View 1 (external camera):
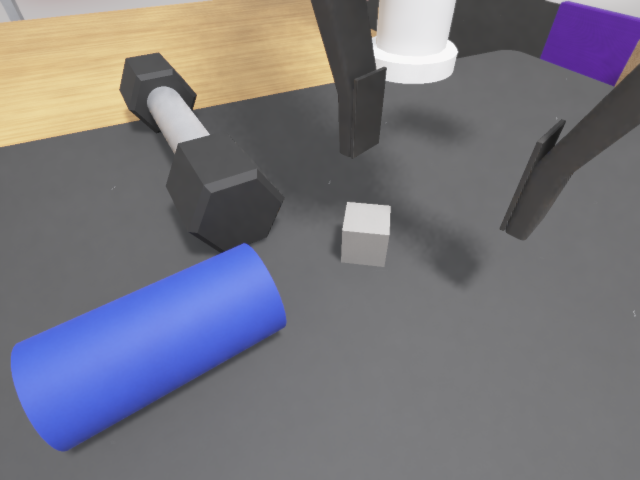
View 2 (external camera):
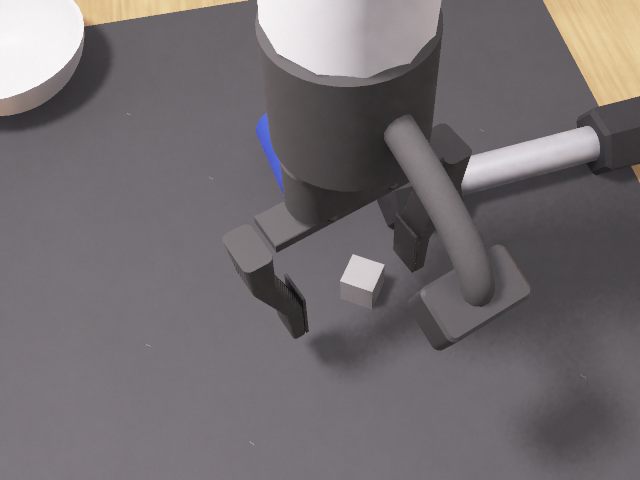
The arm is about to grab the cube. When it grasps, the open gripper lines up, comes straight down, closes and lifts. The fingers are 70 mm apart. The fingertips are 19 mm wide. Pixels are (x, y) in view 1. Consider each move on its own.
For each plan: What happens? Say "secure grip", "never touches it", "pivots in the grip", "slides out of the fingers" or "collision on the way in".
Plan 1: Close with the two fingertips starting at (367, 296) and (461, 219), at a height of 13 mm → never touches it
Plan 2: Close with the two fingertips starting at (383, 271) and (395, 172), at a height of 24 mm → never touches it
